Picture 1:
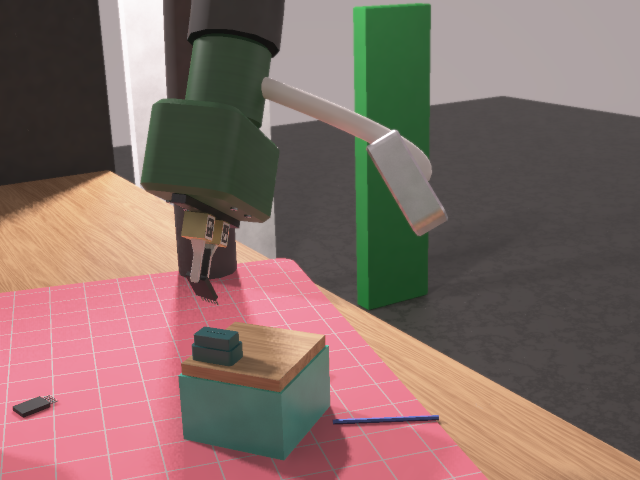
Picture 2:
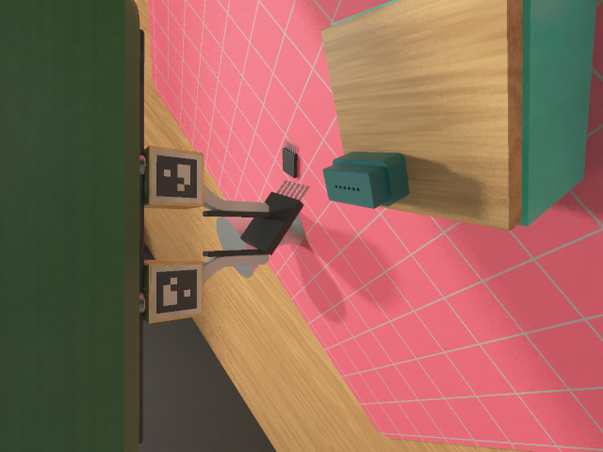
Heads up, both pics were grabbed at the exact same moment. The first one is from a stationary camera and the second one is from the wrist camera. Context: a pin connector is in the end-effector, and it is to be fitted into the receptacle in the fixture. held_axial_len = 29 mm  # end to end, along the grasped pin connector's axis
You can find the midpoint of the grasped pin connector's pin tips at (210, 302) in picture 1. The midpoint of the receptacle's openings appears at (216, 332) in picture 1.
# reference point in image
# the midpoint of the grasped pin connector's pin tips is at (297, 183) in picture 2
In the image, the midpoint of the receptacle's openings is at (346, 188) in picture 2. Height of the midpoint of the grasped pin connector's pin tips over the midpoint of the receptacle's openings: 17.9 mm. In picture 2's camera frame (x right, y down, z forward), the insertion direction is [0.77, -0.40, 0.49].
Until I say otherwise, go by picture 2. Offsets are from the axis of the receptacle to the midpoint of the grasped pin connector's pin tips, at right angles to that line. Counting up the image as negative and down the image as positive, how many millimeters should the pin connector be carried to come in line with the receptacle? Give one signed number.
+10.0 mm
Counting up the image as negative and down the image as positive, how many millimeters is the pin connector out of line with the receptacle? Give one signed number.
-10.0 mm
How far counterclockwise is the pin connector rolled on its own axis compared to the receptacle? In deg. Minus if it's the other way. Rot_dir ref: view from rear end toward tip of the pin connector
-9
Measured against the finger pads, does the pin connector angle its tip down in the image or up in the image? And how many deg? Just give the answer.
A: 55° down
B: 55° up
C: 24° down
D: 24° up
B
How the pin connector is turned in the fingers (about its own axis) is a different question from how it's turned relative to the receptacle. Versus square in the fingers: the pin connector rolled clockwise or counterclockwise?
Clockwise
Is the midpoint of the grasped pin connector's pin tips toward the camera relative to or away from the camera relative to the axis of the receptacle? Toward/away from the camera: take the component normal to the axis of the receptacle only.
Away
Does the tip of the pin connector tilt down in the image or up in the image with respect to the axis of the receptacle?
Up
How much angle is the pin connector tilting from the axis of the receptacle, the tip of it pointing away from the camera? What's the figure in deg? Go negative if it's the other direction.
-12
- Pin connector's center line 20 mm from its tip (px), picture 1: (201, 284)
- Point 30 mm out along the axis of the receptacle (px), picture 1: (213, 291)
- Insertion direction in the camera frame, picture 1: [0.03, 0.95, 0.30]
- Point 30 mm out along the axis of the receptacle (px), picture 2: (288, 217)
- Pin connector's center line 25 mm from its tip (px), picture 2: (261, 236)
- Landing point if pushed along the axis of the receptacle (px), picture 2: (330, 168)
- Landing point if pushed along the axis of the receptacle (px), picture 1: (212, 326)
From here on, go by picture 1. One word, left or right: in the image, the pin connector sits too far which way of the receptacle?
left
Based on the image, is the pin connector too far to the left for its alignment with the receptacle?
Yes
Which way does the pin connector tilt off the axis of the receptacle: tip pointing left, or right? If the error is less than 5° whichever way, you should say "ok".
Right
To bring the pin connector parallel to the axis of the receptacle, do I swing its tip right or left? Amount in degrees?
Left, 16°
